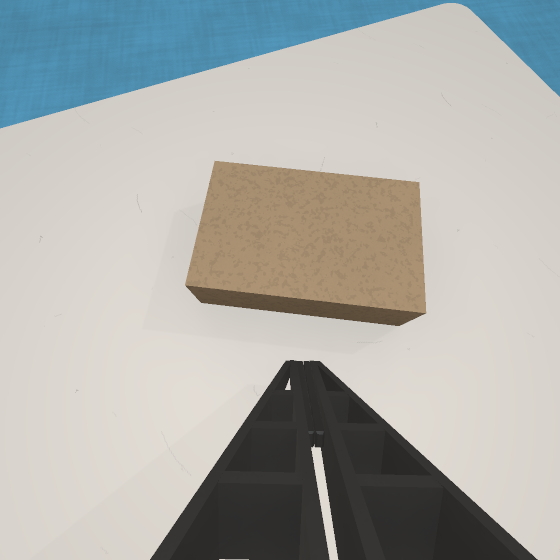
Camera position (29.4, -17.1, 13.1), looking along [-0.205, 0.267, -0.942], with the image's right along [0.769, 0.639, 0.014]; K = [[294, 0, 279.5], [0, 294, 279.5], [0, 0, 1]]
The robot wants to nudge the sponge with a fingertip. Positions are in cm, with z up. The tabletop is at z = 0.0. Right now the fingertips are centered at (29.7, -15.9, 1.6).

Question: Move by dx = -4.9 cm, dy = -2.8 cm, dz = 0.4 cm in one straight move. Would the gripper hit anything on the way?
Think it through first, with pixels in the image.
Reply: Path of the gripper's tip: (302, 366) to (153, 337)
Height above the table: 1.6 cm to 2.0 cm
Nothing is in the way.
Answer: No.

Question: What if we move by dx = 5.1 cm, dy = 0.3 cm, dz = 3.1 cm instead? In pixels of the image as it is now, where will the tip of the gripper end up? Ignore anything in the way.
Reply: (483, 487)
